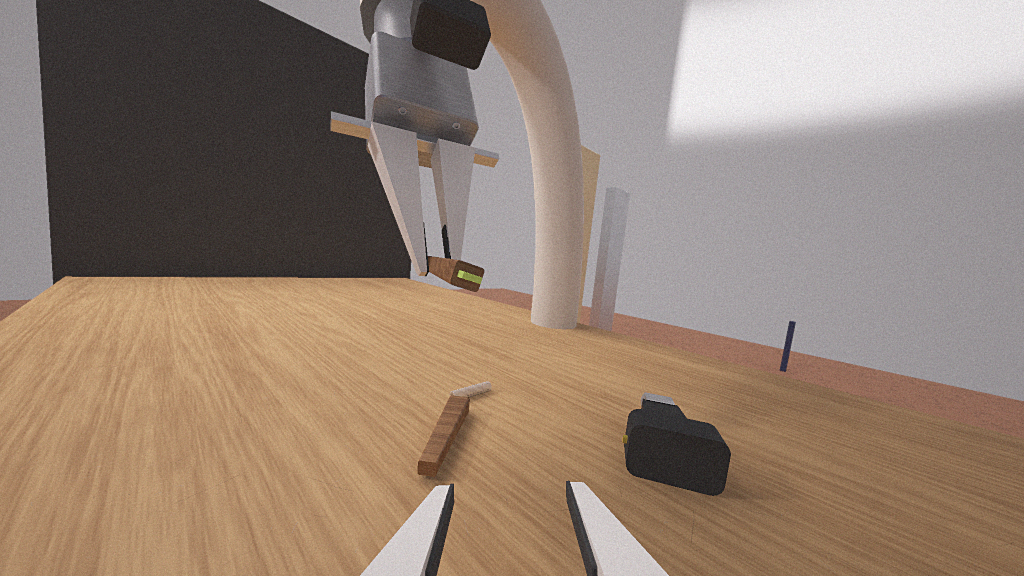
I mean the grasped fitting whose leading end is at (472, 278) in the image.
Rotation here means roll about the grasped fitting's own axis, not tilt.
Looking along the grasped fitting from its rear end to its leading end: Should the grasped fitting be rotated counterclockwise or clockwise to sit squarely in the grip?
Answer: Clockwise
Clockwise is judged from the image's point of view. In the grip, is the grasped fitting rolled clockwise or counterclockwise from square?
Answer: Clockwise
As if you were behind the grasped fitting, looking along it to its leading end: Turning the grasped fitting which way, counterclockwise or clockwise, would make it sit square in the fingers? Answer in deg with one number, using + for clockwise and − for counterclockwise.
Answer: 14
